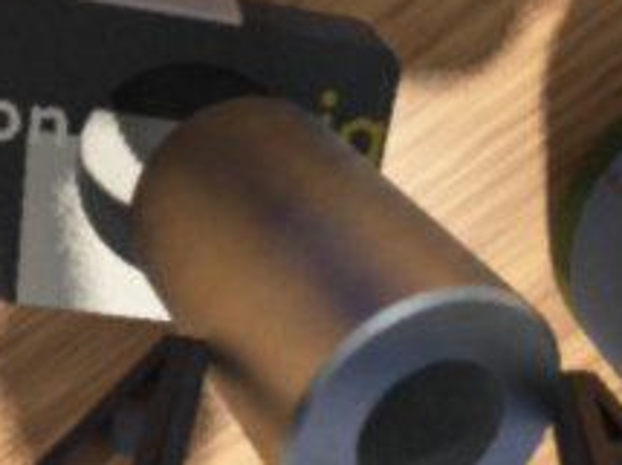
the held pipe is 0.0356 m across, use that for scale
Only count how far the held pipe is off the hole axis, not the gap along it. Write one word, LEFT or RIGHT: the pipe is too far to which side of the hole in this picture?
RIGHT
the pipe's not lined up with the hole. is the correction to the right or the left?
to the left
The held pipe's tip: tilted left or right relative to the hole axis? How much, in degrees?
Left, 16 degrees
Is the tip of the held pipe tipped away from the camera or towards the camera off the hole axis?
Towards
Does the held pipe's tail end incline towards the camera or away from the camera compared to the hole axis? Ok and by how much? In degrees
Away, 9 degrees
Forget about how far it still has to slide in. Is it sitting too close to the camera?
No
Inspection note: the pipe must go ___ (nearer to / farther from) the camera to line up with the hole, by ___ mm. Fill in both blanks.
Nearer to, 2.4 mm
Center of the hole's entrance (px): (193, 178)
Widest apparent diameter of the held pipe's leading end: 238 px
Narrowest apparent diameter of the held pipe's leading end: 202 px
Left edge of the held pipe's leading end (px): (129, 244)
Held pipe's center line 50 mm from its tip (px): (397, 391)
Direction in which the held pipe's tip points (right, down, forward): [-0.42, -0.53, 0.74]
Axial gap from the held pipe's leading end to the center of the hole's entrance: 12.2 mm
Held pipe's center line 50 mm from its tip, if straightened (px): (274, 360)
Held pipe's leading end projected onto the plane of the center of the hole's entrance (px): (238, 186)
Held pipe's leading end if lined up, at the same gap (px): (195, 203)
